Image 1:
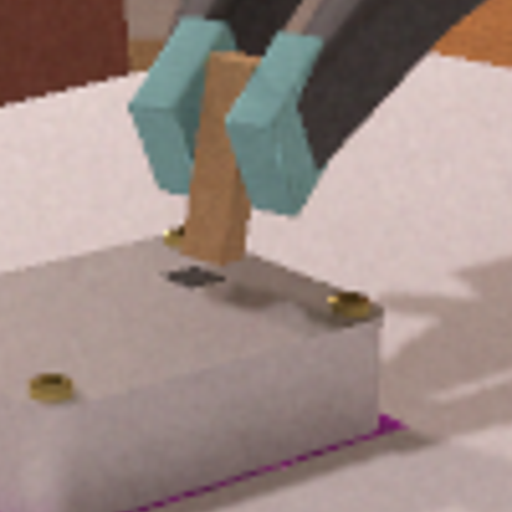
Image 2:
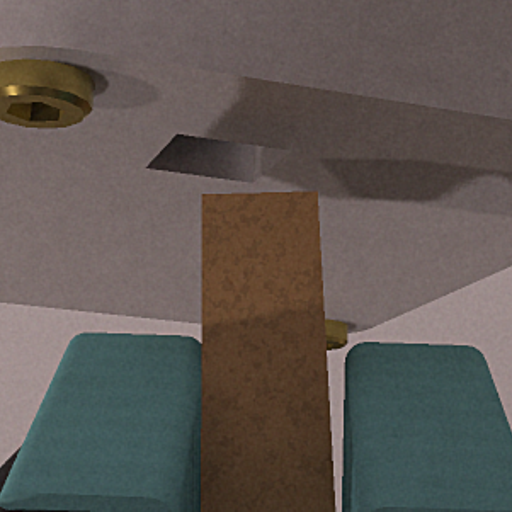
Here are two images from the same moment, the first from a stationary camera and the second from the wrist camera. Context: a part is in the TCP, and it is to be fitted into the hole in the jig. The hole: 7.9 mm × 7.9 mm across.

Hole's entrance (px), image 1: x=193, y=277
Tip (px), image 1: x=211, y=257
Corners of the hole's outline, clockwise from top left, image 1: x=157, y=275, x=196, y=266, x=228, y=279, x=190, y=289
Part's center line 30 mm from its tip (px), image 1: x=240, y=69
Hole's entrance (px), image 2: x=216, y=159
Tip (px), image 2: x=260, y=216
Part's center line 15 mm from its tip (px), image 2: x=267, y=461
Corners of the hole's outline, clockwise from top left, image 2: x=176, y=133, x=292, y=150, x=252, y=183, x=145, y=168
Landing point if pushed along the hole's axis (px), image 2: x=262, y=159
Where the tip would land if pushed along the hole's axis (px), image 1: x=211, y=280
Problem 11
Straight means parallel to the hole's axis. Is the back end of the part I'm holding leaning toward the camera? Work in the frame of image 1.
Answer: No.
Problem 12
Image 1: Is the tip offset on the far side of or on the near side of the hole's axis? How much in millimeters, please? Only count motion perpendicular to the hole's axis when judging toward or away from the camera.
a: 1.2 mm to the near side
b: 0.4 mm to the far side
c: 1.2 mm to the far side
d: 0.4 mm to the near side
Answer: a
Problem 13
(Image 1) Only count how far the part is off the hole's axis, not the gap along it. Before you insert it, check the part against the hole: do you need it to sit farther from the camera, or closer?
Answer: Farther
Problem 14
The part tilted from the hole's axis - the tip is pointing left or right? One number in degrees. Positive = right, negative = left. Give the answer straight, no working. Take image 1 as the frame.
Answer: -6.9
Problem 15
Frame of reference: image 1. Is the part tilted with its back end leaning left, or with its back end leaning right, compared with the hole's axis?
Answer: Right
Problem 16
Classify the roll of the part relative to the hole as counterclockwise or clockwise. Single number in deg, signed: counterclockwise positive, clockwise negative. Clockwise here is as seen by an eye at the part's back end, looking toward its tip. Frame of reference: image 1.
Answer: 20.2
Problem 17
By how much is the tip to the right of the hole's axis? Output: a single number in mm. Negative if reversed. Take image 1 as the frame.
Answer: 2.9
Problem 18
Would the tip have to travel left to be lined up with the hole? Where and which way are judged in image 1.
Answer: Yes
